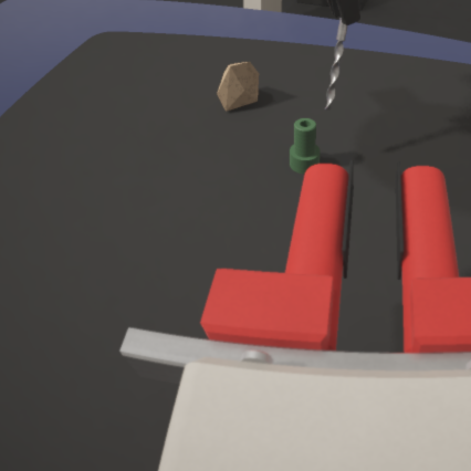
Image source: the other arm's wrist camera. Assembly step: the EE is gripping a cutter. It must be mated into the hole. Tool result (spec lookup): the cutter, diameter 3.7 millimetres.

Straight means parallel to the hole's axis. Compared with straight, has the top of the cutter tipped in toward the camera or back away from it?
It has tipped 21 degrees back away from the camera.
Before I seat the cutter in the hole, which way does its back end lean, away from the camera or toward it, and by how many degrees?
Away from the camera, by 21 degrees.
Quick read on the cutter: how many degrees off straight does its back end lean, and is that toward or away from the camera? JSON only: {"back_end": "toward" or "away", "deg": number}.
{"back_end": "away", "deg": 21}
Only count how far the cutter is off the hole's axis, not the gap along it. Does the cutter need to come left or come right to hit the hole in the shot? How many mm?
Left, 9.2 mm
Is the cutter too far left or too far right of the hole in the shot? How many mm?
Right, 9.2 mm
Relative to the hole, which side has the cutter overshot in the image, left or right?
Right
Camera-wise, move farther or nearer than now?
Nearer
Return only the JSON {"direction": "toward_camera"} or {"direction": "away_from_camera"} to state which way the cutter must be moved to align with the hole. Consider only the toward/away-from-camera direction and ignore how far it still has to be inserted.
{"direction": "toward_camera"}
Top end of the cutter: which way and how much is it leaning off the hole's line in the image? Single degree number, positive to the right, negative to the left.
7°
